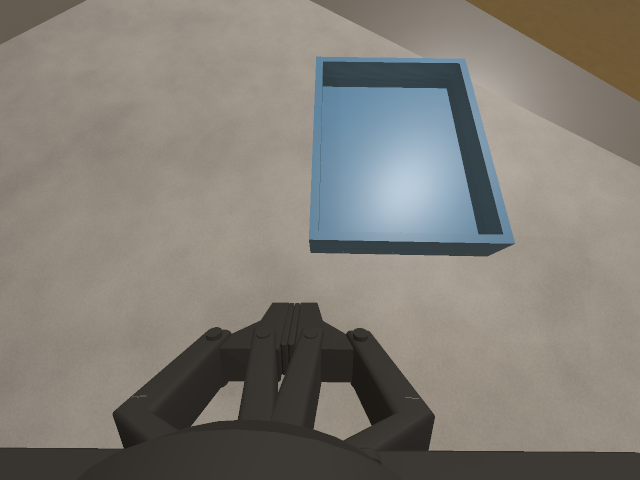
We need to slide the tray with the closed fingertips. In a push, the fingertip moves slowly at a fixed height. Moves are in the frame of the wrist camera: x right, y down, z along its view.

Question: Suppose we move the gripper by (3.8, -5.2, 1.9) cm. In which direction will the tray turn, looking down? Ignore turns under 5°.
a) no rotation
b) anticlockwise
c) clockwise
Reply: a

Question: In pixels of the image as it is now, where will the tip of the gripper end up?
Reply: (378, 194)

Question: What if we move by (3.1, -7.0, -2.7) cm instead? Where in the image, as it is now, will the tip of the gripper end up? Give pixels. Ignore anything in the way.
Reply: (393, 100)

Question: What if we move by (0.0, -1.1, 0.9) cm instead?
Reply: (297, 284)

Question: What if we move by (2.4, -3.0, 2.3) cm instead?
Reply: (349, 240)
